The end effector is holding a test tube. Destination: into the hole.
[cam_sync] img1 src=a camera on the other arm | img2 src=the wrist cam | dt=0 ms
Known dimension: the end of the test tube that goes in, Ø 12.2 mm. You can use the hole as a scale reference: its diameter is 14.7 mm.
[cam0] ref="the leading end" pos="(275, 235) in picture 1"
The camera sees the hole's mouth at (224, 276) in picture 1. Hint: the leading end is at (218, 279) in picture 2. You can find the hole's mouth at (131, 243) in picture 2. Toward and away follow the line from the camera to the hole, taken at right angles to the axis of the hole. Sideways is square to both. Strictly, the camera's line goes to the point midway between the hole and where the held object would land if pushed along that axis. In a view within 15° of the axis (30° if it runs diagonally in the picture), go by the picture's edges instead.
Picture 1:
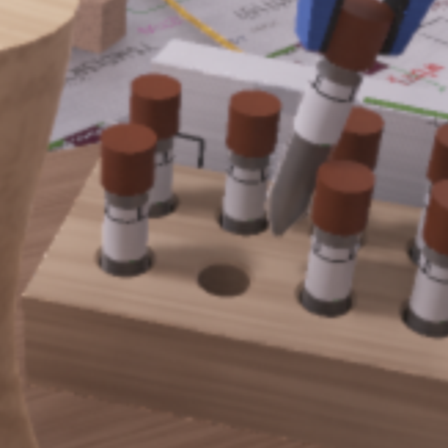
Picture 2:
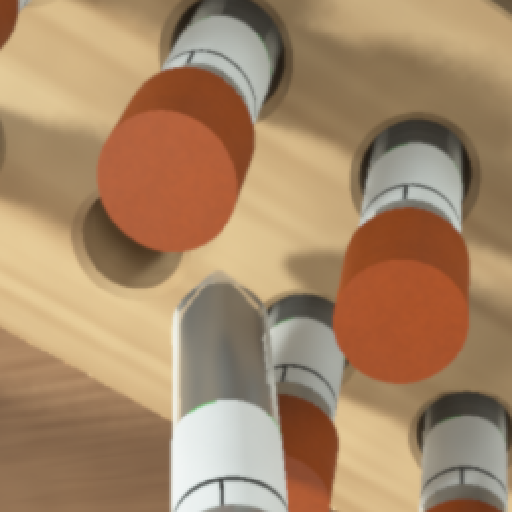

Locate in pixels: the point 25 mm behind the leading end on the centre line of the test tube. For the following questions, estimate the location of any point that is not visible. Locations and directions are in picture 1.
(303, 162)

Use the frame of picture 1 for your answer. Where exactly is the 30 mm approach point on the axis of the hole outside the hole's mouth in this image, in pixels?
(232, 187)

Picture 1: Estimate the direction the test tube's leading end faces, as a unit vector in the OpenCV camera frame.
[-0.26, 0.77, 0.58]

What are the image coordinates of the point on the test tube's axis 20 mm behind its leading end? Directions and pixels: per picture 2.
(223, 366)

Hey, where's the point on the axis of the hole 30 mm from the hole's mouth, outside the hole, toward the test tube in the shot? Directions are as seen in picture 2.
(80, 348)

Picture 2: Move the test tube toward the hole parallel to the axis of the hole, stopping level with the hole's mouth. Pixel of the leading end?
(231, 242)

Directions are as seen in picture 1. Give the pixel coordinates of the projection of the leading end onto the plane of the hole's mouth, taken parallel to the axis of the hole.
(271, 267)

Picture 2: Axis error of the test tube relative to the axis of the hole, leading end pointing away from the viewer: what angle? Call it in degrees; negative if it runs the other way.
0

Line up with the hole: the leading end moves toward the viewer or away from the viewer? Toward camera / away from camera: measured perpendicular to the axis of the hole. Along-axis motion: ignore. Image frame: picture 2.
away

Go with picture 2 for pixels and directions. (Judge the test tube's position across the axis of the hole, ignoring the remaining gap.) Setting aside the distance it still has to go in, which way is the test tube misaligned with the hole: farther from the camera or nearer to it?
Nearer
